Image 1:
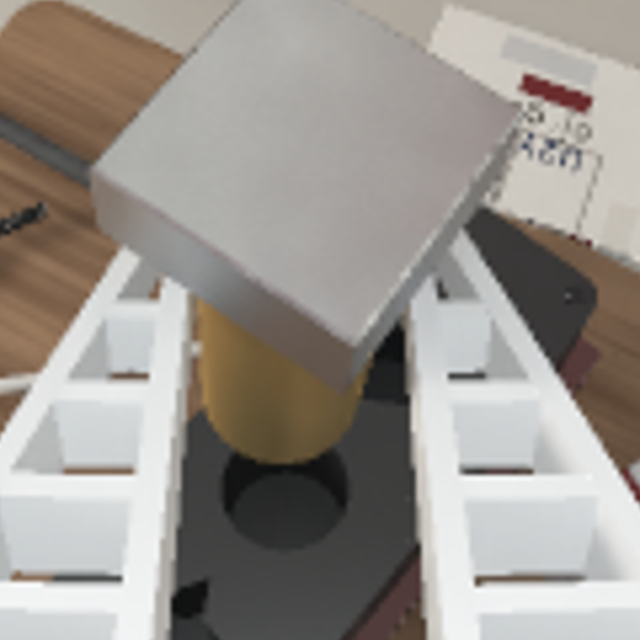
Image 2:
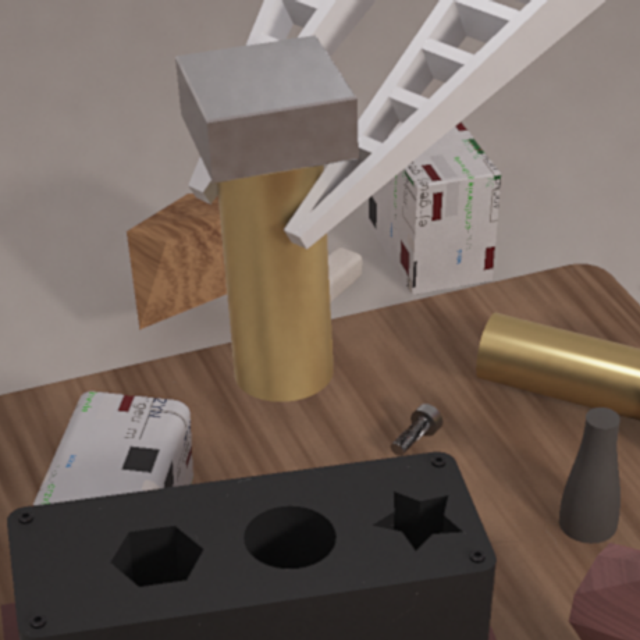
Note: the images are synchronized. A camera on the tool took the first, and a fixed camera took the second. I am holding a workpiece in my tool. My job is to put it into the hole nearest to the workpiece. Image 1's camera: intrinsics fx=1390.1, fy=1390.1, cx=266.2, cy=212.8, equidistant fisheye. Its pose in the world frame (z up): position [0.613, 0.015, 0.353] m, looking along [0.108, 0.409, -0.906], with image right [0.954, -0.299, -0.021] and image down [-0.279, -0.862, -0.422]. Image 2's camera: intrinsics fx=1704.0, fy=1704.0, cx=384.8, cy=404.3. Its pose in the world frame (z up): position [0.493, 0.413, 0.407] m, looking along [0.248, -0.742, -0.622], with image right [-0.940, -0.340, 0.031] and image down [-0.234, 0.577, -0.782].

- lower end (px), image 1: (280, 387)
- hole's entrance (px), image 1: (284, 488)
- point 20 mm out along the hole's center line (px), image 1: (284, 464)
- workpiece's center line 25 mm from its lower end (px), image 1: (287, 334)
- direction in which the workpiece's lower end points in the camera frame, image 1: [-0.03, 0.44, 0.90]
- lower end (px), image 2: (284, 371)
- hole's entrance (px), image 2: (290, 536)
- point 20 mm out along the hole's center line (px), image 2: (289, 484)
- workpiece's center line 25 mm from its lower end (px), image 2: (278, 292)
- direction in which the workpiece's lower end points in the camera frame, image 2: [0.02, 0.79, 0.61]
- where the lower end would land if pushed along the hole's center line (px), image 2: (285, 541)
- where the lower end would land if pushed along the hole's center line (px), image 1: (284, 477)
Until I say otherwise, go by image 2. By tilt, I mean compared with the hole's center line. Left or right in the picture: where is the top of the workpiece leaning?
Left
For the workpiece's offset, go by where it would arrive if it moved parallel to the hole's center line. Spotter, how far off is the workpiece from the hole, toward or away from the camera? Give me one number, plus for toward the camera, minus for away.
+2 mm
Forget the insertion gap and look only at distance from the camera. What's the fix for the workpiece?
Move it away from the camera.
